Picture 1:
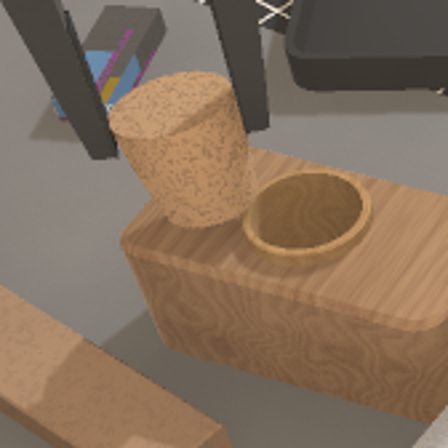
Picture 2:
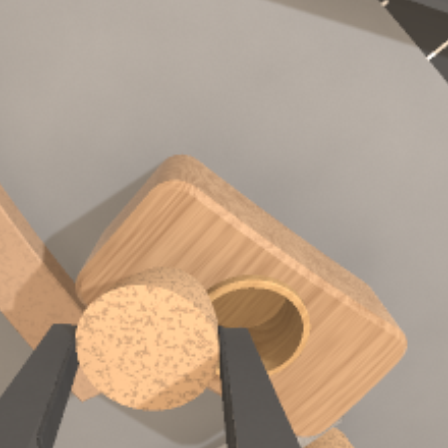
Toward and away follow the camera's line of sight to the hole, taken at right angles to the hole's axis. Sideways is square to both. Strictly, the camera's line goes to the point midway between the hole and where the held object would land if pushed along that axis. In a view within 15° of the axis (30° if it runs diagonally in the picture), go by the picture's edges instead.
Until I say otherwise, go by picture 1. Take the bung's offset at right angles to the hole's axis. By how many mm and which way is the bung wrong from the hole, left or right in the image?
17.6 mm left
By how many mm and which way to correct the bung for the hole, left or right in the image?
17.6 mm right
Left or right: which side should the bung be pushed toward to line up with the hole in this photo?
right
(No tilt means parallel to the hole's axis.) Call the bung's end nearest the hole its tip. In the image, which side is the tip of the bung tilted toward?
Right
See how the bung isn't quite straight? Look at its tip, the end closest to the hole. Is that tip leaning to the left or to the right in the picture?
Right
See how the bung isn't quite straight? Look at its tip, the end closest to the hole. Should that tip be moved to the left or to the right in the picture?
Left
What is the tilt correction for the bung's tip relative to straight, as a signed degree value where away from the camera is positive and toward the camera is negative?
+9°
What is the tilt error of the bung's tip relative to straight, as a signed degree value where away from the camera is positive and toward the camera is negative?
-9°
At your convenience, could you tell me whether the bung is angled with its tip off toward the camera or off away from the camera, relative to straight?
Toward
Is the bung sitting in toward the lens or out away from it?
out
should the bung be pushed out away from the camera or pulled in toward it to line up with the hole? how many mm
pulled in toward the camera, 8.4 mm
